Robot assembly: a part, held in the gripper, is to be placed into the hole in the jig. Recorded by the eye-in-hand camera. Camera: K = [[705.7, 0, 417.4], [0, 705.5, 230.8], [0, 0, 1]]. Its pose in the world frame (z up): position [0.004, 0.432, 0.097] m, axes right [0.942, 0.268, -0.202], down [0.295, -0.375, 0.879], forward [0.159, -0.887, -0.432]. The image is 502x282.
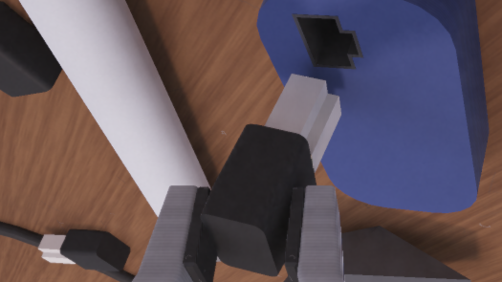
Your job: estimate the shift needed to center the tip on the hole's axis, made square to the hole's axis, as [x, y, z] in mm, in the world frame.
[-0.6, 12.0, 0.0]

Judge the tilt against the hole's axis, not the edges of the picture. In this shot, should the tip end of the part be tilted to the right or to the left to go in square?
It should be tilted to the left.

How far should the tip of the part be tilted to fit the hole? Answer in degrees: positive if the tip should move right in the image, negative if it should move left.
-6°

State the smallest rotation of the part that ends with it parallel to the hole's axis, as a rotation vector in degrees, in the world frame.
[5, 6, 0]

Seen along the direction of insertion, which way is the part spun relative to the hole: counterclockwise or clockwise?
It's spun clockwise.

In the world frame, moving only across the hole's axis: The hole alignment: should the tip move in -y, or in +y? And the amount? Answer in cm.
1.20 cm +y

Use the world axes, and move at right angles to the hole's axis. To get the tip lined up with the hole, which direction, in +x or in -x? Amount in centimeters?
0.06 cm -x

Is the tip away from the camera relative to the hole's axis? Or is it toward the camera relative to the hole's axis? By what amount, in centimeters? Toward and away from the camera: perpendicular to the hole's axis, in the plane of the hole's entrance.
1.20 cm away

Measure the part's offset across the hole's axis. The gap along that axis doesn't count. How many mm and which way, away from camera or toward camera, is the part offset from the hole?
12.0 mm away from the camera.

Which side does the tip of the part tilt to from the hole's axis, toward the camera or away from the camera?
Away

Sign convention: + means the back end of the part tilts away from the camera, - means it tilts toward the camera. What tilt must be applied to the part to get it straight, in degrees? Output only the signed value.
+5

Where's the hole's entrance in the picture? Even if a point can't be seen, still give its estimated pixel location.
(325,42)

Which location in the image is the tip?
(313,98)

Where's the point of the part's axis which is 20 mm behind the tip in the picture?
(273,180)

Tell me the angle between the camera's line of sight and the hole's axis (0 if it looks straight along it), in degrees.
52

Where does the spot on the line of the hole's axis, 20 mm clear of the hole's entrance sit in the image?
(293,135)

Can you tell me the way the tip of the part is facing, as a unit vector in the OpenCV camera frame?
[0.27, -0.81, 0.52]

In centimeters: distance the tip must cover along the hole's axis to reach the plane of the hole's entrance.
0.39 cm

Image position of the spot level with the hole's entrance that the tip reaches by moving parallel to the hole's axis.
(318,82)

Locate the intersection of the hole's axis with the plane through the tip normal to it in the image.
(319,59)

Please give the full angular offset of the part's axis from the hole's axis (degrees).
8
